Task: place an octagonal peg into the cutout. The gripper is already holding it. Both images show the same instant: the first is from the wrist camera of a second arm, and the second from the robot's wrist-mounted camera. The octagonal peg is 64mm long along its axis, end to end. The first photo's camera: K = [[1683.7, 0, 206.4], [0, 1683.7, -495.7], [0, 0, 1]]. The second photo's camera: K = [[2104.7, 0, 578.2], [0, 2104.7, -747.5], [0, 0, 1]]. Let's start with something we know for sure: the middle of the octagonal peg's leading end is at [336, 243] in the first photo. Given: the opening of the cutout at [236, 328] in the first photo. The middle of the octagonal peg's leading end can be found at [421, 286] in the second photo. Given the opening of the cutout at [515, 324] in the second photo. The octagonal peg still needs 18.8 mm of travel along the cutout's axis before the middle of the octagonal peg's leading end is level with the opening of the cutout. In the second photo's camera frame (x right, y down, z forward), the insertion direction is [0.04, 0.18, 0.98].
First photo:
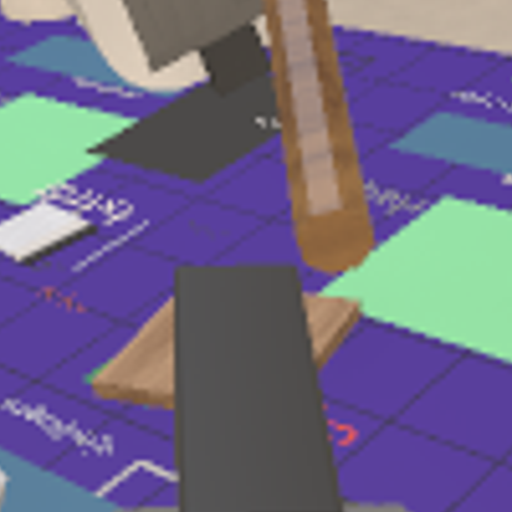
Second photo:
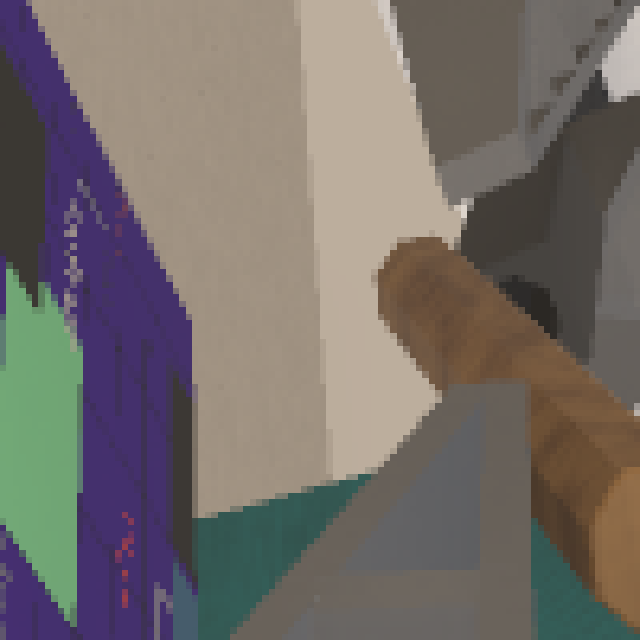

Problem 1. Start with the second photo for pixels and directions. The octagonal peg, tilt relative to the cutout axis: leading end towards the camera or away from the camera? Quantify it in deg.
11° away
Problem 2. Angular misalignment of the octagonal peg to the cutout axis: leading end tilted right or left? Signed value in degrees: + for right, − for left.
-14
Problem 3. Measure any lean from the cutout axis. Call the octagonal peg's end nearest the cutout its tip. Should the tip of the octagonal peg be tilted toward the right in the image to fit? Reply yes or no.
yes
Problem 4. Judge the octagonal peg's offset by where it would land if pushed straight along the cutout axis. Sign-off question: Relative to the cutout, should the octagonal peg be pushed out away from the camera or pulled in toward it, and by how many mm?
Out away from the camera, 6.3 mm
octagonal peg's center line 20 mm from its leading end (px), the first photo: [312, 101]
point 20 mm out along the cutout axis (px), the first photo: [225, 219]
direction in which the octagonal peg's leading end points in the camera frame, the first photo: [0.05, 0.29, -0.96]
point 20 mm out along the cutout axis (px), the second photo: [495, 414]
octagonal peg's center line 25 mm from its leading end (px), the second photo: [489, 359]
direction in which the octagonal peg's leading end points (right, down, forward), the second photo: [-0.24, 0.28, 0.93]
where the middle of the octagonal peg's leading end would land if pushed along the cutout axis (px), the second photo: [447, 215]
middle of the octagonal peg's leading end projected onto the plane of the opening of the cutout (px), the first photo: [362, 349]
